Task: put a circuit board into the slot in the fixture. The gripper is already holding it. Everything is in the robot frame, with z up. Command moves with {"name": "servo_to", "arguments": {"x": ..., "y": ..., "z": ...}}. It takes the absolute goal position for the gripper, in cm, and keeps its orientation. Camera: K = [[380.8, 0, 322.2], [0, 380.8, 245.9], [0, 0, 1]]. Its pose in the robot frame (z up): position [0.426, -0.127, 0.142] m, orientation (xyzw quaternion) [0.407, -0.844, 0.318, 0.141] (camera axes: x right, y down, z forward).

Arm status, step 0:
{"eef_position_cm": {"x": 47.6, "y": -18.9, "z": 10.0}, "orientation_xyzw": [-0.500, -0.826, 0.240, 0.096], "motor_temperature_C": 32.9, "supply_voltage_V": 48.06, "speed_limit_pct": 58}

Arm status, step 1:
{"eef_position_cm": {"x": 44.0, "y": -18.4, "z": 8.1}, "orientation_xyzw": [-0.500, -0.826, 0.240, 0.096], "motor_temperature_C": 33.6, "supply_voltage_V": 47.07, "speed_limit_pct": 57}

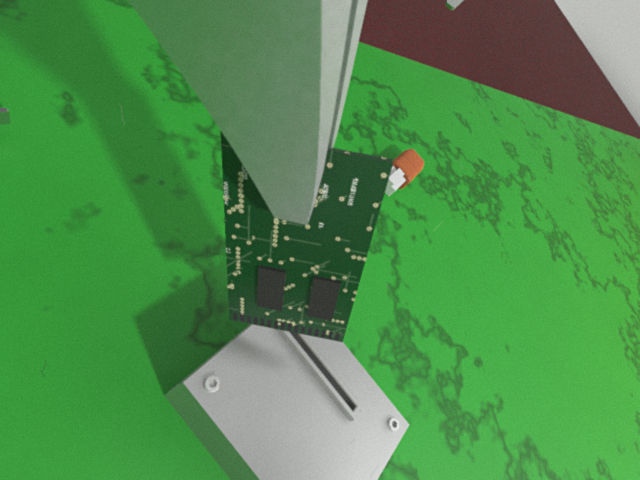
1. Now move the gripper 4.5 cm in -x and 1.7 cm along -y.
{"name": "servo_to", "arguments": {"x": 39.5, "y": -20.1, "z": 8.1}}
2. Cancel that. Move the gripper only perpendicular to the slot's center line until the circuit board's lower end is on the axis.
{"name": "servo_to", "arguments": {"x": 42.2, "y": -19.1, "z": 8.1}}
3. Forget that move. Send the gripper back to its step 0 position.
{"name": "servo_to", "arguments": {"x": 47.6, "y": -18.9, "z": 10.0}}
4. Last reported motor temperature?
33.6 C
